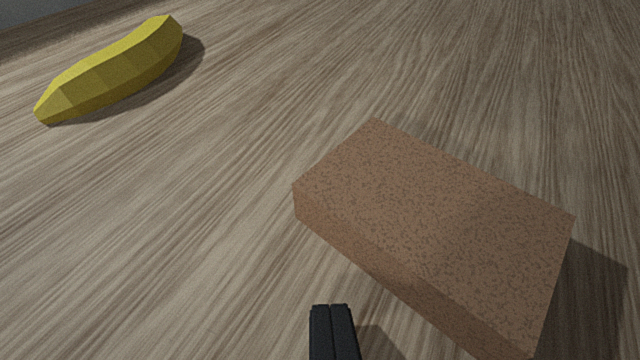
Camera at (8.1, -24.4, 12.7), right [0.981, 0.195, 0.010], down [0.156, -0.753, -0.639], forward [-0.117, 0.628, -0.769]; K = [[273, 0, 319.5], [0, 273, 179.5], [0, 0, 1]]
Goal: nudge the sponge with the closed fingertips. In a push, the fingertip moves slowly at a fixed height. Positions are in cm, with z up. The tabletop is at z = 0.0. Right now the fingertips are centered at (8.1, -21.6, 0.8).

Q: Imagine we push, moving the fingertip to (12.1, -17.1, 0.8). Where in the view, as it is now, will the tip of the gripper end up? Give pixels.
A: (427, 236)

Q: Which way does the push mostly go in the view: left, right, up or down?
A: right

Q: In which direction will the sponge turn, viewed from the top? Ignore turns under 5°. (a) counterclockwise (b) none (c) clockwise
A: a
